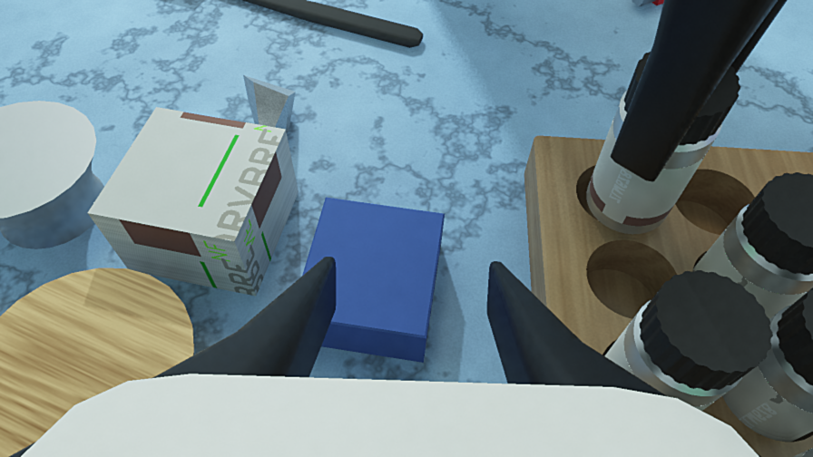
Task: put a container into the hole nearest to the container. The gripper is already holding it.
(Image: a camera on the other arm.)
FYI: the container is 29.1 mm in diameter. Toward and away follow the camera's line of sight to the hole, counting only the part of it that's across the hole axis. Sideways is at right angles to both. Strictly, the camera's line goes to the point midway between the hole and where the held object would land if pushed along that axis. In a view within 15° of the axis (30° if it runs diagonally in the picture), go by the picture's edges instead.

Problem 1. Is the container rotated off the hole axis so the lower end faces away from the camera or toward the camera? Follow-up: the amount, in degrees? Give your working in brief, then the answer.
If it were straight, the container would be seen about 42° from end-on
It's seen about 37° from end-on
Its back end leans 42 - 37 = 5° toward the camera, so its lower end points away from the camera
Final answer: Away, 5 degrees
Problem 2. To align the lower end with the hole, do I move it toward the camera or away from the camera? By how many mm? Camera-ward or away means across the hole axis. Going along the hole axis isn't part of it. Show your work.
Lower end at [625, 202], hole at [618, 194]
Gap along the axis ≈ 1.4 mm
Pushed straight in, it lands at [624, 204]
Its miss has a component of 6.6 px toward the camera
Scale that way ≈ 2.03 px/mm
Offset = 6.6 / 2.03 = 3.3 mm
Final answer: Away, 3.3 mm
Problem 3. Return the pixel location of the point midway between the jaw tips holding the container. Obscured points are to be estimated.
[657, 139]
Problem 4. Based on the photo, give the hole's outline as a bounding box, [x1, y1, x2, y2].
[576, 163, 660, 229]
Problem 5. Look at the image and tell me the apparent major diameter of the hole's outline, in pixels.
87 px
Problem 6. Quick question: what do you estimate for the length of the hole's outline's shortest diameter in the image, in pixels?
62 px
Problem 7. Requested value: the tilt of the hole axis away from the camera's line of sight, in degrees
43 degrees
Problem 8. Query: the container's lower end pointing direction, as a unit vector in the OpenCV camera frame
[0.05, 0.50, 0.86]
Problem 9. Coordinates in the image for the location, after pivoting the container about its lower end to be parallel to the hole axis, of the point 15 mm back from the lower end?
[640, 176]
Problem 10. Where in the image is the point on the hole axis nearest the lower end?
[619, 192]
